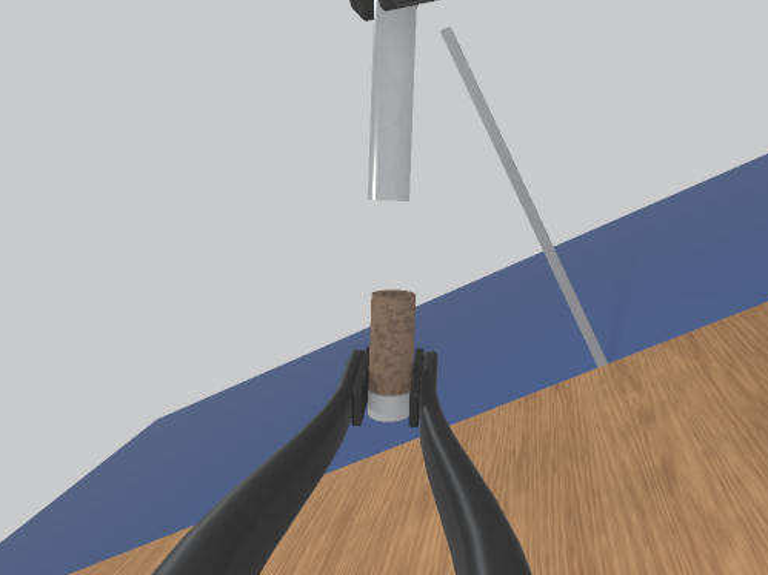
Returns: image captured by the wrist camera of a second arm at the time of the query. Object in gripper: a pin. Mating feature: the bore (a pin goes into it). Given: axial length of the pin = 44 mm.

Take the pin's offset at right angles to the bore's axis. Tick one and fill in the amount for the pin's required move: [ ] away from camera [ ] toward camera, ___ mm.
Away from camera, 55 mm
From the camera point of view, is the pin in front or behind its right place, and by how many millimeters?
In front, 55 mm
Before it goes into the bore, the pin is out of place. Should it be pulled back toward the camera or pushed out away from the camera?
Pushed out
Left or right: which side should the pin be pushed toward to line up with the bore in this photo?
right
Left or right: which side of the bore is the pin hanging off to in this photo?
left
